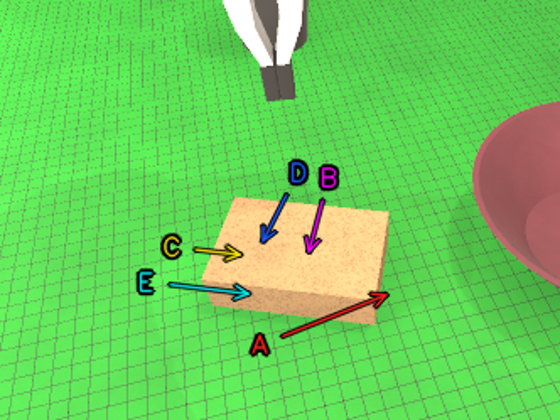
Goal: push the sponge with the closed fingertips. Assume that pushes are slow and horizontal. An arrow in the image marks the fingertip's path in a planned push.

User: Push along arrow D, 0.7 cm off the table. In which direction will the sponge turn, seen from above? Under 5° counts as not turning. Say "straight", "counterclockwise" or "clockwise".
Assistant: counterclockwise
